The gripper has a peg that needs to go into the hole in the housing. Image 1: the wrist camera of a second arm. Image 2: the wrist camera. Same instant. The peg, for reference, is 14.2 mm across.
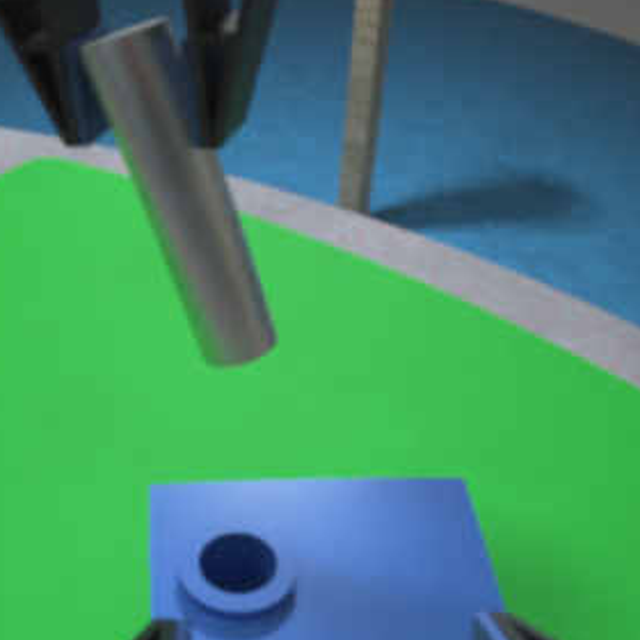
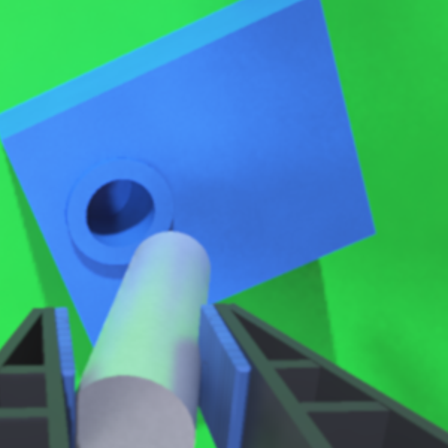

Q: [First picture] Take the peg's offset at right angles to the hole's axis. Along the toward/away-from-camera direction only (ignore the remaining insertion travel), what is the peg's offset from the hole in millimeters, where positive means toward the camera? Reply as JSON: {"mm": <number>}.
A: {"mm": -5.2}

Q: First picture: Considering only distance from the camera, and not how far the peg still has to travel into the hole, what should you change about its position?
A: Move it closer to the camera

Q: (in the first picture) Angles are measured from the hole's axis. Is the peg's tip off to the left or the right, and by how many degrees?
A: The right, 18°

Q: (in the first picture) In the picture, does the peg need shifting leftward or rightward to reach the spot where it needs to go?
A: It needs shifting rightward.

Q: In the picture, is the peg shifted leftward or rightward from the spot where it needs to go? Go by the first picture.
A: It's shifted leftward.

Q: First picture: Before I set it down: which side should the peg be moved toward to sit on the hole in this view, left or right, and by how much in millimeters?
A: Right, 1.0 millimeters

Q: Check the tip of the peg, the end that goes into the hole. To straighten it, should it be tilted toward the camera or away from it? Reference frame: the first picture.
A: Away from it
